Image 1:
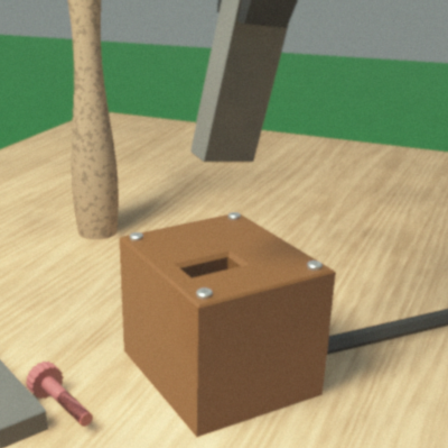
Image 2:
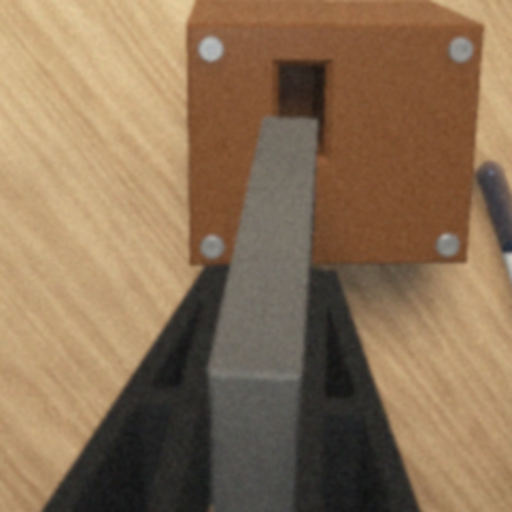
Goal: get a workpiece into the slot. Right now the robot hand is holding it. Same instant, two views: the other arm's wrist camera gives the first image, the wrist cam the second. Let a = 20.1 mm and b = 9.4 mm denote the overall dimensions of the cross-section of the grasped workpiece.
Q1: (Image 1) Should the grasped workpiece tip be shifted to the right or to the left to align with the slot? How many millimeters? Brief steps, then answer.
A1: Tip at (222, 157), slot at (211, 264)
Gap along the axis ≈ 42.8 mm
Pushed straight in, it lands at (218, 269)
Its miss has a component of 7.8 px to the right
Scale that way ≈ 2.69 px/mm
Offset = 7.8 / 2.69 = 2.9 mm
Final answer: left, 2.9 mm
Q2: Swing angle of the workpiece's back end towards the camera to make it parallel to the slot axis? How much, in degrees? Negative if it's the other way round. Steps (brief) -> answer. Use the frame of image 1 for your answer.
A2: If it were straight, the workpiece would be seen about 73° from end-on
It's seen about 72° from end-on
Its back end leans 73 - 72 = 1° nearer to the camera, so its tip points further from the camera
Final answer: -1
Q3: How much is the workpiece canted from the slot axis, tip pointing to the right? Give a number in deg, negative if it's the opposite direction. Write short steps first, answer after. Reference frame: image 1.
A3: Tip at (222, 157)
30 mm back along its center line: (242, 69)
If it were straight, that would be at (224, 67)
The difference has a component of 17.9 px to the right
At about 3.12 px/mm, that's 17.9 / 3.12 = 5.7 mm
Its back end leans asin(5.7 / 30) = 11° that way, so its tip points to the left
Final answer: -11
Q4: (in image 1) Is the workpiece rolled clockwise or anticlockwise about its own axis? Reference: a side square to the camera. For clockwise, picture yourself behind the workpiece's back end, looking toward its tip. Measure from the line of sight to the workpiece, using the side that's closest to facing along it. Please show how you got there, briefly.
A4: Across its tip, its midline runs from (197, 157) to (245, 157)
Square to the camera, that would run from (194, 151) to (249, 163)
So it's rolled about 35° anticlockwise
Final answer: anticlockwise
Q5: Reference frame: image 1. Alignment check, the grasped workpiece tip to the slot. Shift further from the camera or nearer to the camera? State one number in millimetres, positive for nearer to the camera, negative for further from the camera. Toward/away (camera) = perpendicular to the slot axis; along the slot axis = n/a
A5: -4.9
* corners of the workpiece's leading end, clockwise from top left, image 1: (191, 152), (238, 152), (251, 162), (204, 162)
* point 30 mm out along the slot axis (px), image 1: (212, 188)
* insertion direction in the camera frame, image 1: [0.02, 0.89, 0.45]
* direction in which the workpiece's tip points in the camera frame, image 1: [-0.17, 0.86, 0.48]
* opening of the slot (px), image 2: (302, 112)
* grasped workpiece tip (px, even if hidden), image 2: (289, 169)
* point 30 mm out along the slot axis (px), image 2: (314, 149)
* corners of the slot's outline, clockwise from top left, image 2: (279, 66), (326, 66), (324, 157), (277, 158)
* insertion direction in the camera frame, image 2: [-0.05, -0.25, 0.97]
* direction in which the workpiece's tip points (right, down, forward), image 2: [0.07, -0.39, 0.92]
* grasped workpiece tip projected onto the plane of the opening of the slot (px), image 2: (277, 112)
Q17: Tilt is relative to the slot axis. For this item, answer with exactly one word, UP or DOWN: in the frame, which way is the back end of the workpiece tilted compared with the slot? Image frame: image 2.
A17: DOWN
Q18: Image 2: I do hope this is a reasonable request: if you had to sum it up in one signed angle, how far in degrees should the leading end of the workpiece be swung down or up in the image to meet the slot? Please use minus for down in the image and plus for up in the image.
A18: -9°
